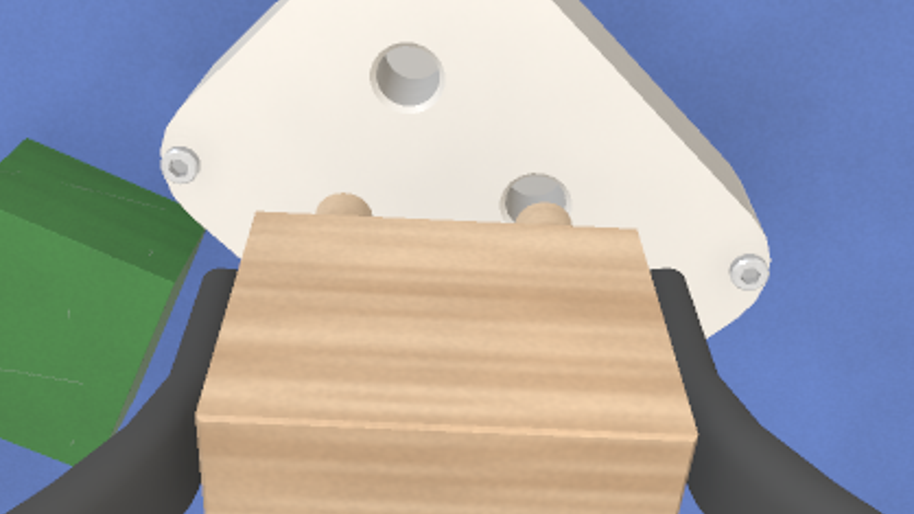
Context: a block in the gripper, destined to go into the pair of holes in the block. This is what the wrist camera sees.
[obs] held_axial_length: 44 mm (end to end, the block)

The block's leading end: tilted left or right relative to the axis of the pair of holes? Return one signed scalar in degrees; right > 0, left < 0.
-4

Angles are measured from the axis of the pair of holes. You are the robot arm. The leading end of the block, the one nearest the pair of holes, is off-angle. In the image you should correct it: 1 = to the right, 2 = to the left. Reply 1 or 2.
1

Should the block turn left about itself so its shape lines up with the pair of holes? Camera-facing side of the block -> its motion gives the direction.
no

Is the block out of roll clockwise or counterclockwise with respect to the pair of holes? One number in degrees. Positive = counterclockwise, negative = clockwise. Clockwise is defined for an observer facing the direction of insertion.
43

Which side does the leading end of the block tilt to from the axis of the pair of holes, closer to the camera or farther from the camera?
closer

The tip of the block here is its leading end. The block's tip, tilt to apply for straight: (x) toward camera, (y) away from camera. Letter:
y

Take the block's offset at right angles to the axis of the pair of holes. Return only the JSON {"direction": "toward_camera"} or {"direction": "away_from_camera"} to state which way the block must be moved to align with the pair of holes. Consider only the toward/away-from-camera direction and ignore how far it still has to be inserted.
{"direction": "toward_camera"}

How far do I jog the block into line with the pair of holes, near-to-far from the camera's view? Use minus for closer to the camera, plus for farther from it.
-5.9 mm

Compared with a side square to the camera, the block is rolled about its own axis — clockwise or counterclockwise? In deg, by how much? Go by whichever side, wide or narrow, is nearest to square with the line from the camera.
3° clockwise

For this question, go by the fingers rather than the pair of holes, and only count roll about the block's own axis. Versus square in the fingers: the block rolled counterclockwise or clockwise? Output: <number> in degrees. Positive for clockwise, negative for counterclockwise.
3
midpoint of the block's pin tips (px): [443, 219]
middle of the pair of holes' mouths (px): [473, 143]
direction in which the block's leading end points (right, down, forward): [0.00, -0.50, 0.86]
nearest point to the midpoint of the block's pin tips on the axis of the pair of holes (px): [470, 180]
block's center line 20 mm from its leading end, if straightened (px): [432, 306]
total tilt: 6°
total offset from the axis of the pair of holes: 6.5 mm
